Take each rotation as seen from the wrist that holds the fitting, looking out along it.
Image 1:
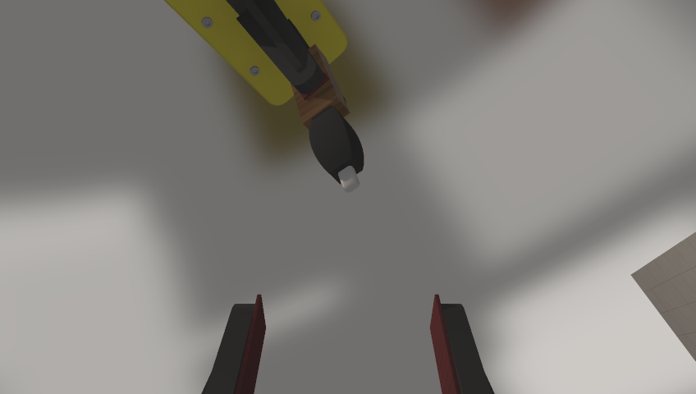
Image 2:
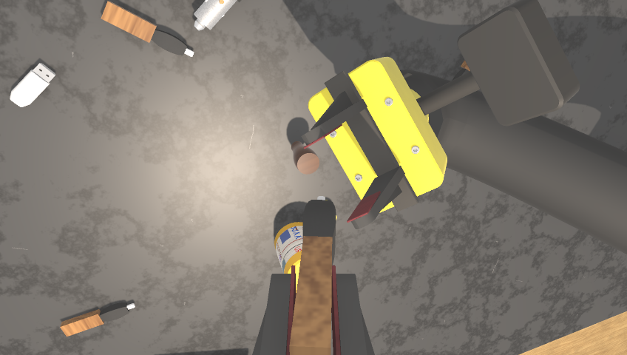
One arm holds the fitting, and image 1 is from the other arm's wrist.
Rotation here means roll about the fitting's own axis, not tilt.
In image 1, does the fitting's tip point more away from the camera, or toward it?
Toward
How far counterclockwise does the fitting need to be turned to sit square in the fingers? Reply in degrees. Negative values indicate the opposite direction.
0
